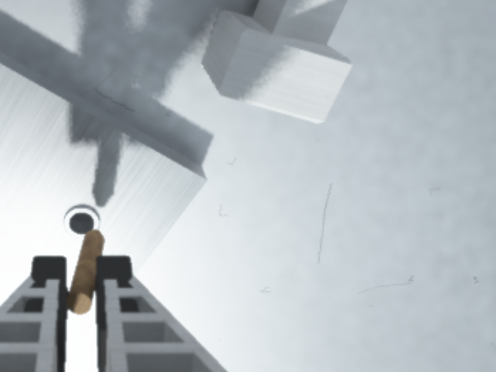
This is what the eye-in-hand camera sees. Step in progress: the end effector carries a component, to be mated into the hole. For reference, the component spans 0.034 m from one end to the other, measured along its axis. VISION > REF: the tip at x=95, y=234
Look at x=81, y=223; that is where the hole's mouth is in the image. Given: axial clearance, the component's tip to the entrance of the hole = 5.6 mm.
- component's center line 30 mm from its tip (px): x=81, y=294
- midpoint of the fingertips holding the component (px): x=81, y=284
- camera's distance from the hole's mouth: 16.9 cm
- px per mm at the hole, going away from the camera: 3.0
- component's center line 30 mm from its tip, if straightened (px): x=95, y=298
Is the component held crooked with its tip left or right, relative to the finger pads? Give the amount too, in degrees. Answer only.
right, 8 degrees
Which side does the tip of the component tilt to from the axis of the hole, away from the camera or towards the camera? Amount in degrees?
away, 2 degrees
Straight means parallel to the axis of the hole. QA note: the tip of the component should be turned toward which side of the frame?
Left
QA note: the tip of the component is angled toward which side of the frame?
Right
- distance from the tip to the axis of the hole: 4 mm
